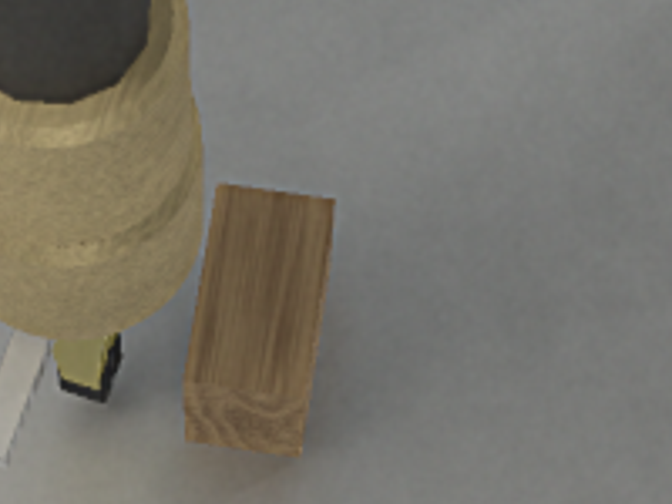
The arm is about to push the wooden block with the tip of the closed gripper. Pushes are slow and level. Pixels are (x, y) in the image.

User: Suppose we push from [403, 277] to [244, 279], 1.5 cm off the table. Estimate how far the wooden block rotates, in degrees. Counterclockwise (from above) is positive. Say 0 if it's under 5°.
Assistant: 41
